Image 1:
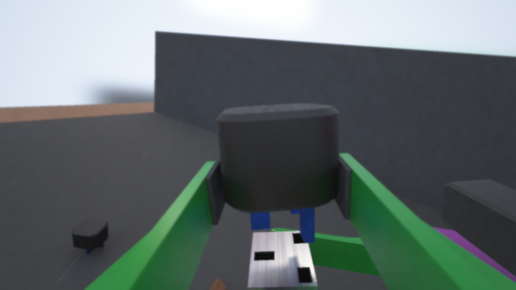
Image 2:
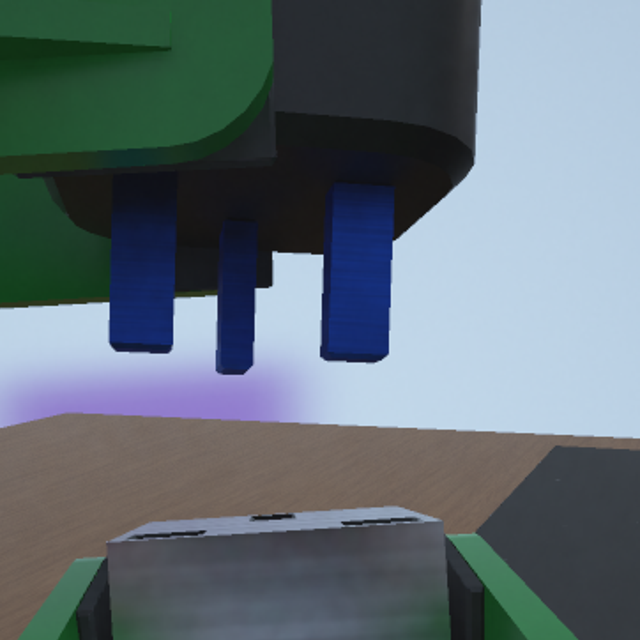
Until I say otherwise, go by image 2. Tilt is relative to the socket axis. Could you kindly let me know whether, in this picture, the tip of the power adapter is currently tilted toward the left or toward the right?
The tip is tilted toward the left.
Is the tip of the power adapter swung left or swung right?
It's swung left.
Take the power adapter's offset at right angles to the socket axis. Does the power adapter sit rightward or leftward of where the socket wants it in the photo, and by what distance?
Leftward, 3 mm
